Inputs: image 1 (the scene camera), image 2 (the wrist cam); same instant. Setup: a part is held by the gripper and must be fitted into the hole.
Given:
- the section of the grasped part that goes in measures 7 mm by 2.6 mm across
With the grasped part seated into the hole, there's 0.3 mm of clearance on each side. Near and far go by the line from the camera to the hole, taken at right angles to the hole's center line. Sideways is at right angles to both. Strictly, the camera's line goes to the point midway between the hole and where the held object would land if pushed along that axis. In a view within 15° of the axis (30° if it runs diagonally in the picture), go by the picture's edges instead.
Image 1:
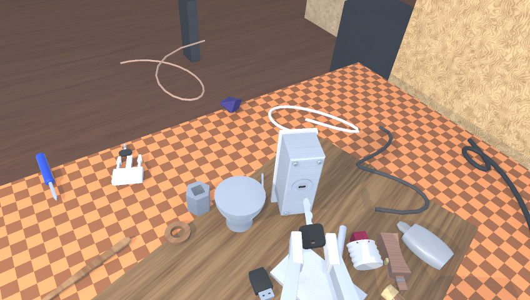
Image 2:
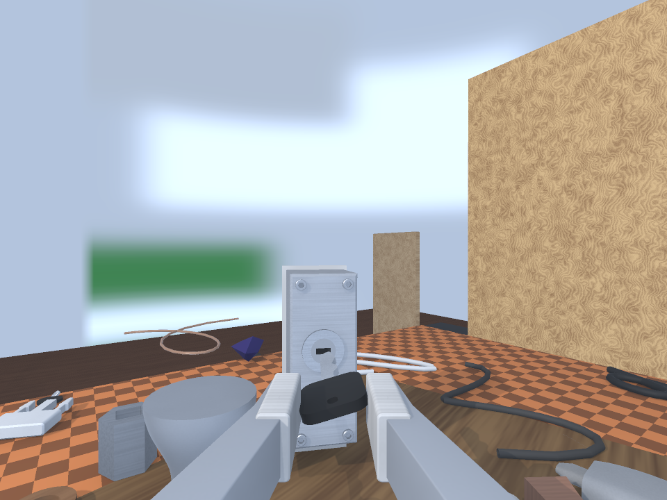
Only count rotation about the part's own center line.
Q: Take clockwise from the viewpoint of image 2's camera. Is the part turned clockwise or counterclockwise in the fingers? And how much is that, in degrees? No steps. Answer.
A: 16° counterclockwise

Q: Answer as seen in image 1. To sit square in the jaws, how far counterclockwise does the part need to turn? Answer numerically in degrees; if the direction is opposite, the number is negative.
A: -16

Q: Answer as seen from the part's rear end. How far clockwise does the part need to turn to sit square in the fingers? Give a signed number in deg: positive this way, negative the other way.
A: 16
